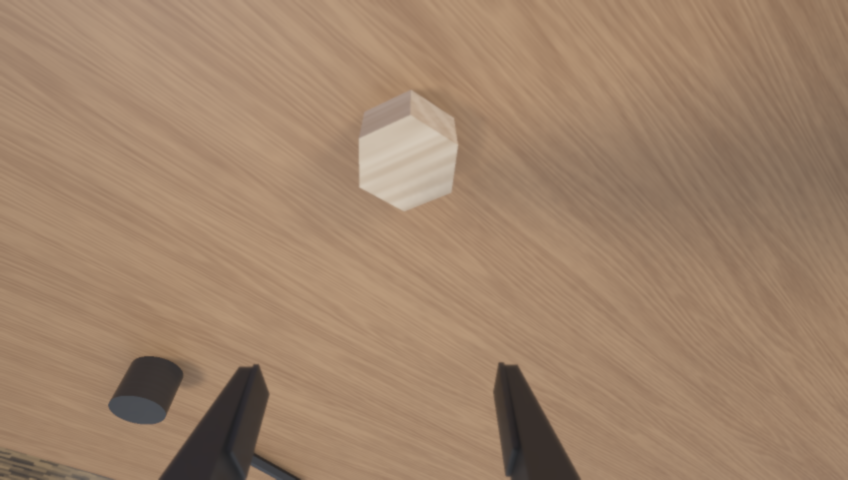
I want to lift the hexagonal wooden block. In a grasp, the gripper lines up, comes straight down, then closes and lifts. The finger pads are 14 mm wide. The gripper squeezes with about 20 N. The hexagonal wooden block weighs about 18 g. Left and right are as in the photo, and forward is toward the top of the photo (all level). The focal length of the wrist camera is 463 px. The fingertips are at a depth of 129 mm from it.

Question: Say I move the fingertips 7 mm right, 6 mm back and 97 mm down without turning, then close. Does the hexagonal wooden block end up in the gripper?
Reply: No

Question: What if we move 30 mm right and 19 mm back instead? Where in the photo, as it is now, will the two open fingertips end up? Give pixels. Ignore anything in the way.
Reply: [378, 413] and [588, 411]

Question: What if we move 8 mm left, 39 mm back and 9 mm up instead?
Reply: [258, 476] and [461, 473]

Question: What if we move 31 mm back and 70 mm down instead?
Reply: [320, 281] and [466, 280]

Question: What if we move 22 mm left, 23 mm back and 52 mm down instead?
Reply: [254, 300] and [416, 299]

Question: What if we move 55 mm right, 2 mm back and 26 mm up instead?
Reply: [472, 475] and [737, 472]

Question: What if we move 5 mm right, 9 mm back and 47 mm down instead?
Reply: [314, 283] and [488, 282]

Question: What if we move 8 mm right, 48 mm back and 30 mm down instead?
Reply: [331, 384] and [493, 382]
